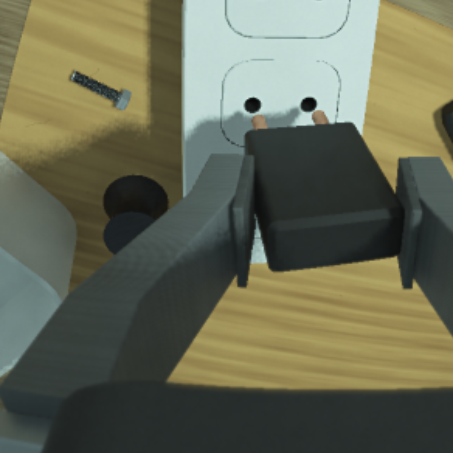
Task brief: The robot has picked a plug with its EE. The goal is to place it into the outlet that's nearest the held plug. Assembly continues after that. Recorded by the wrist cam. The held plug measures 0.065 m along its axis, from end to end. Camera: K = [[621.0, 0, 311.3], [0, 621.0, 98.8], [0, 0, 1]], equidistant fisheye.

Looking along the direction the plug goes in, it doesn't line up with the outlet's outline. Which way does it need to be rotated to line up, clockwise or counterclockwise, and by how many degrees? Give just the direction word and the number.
clockwise 4
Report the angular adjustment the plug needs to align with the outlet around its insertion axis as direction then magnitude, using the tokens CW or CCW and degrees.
CW 4
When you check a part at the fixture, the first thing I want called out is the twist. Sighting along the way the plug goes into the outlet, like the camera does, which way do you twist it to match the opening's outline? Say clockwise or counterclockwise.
clockwise
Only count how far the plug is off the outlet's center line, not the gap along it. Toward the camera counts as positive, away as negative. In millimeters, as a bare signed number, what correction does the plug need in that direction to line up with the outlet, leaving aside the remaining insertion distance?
-1.9
